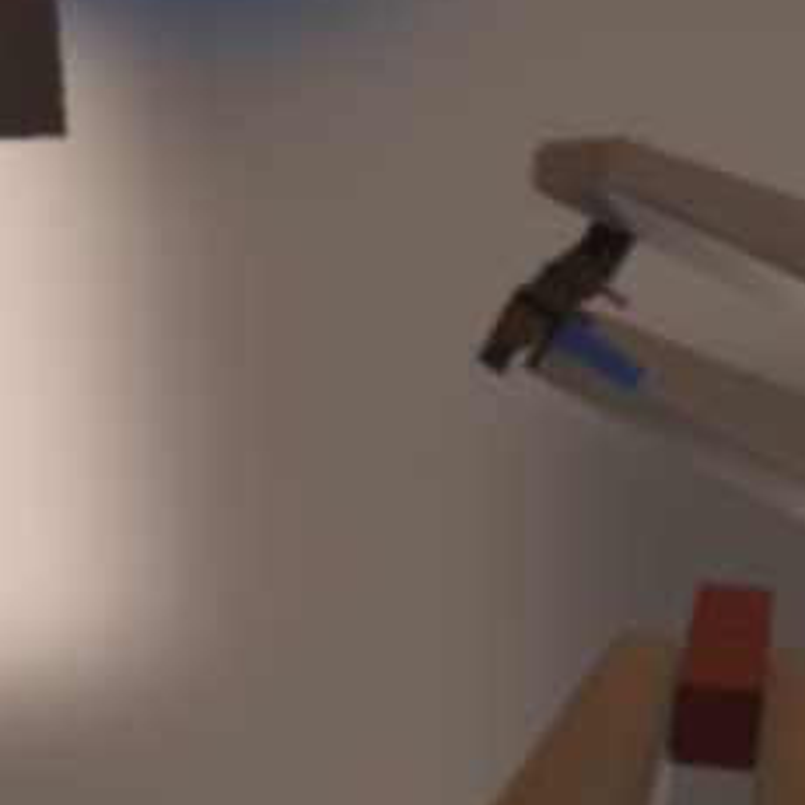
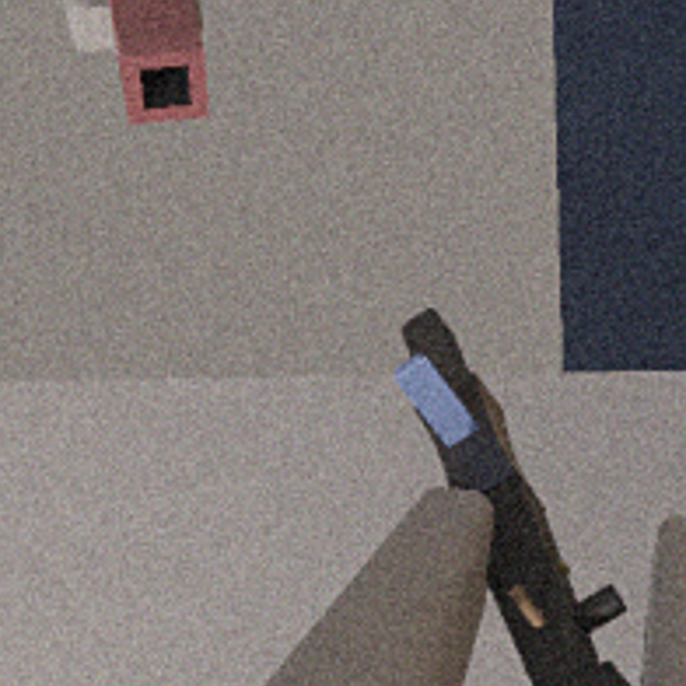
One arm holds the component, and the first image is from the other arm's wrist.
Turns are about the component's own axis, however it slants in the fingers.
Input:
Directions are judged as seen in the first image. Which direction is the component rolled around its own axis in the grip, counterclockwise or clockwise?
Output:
Clockwise
